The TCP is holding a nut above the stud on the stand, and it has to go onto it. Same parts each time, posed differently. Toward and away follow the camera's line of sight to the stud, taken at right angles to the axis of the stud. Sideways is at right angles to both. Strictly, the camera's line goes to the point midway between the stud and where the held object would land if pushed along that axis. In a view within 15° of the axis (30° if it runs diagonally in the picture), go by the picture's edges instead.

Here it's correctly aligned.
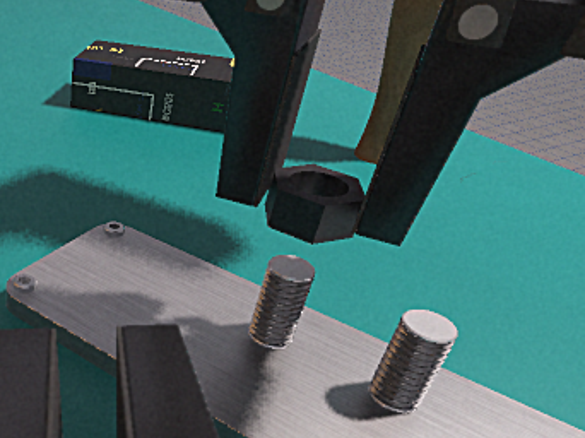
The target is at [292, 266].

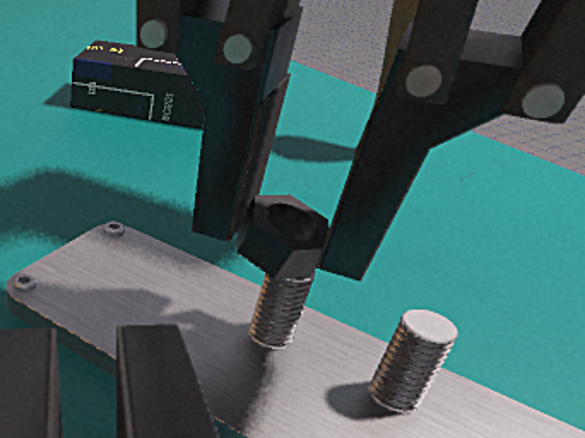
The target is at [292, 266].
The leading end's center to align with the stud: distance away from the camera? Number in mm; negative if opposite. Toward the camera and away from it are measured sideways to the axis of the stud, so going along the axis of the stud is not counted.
-0.1
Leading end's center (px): [272, 250]
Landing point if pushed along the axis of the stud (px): [269, 260]

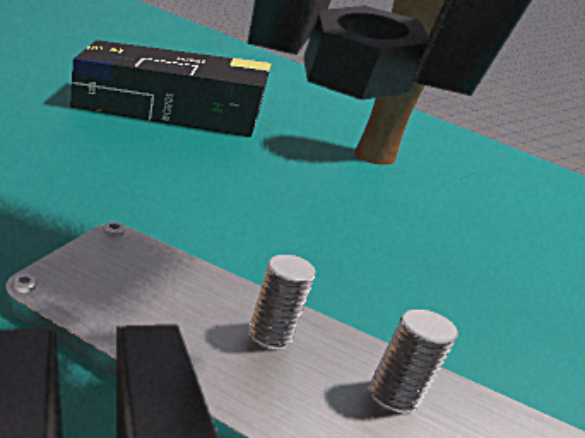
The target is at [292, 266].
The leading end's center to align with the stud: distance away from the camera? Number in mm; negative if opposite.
+2.9
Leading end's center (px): [353, 76]
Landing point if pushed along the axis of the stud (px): [289, 273]

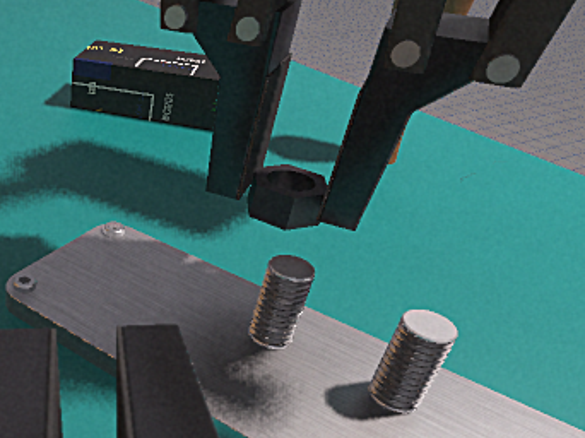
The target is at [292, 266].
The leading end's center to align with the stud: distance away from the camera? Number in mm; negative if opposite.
-23.1
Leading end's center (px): [281, 212]
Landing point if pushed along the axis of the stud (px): [281, 212]

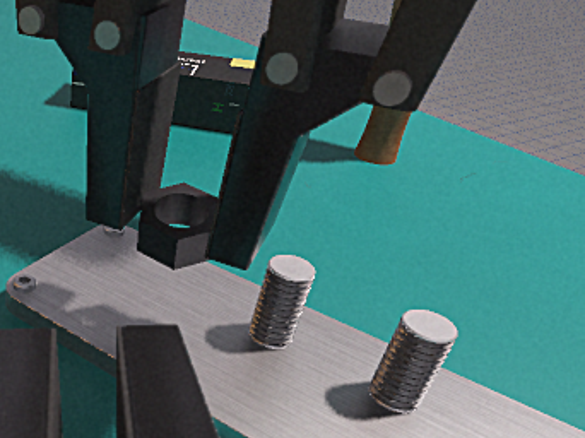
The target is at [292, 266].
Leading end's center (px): [176, 241]
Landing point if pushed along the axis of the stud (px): [174, 254]

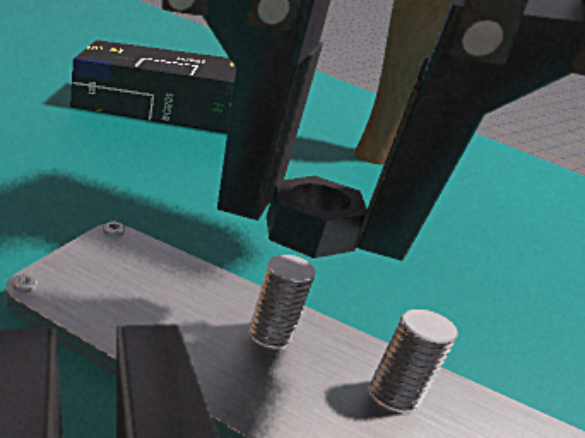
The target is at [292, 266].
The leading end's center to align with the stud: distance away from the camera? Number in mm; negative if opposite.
+1.9
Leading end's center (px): [308, 234]
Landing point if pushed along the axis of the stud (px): [295, 272]

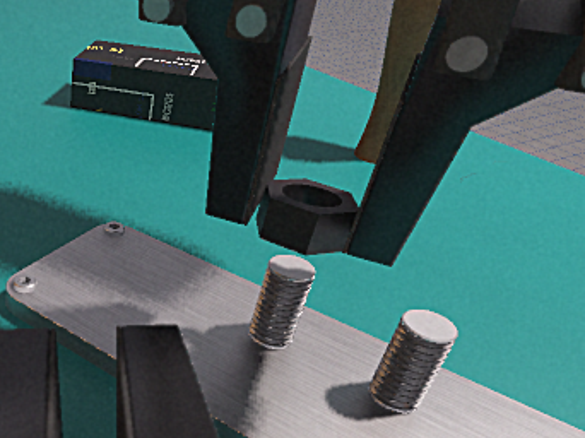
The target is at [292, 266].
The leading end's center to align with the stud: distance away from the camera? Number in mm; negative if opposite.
+5.3
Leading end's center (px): [298, 235]
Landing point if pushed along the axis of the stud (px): [284, 278]

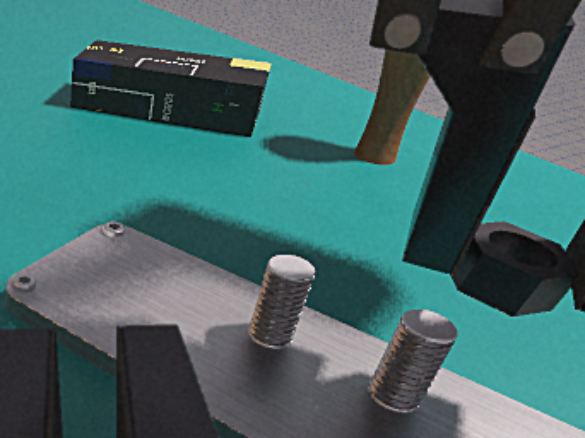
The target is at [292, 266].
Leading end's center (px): [494, 286]
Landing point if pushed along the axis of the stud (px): [474, 321]
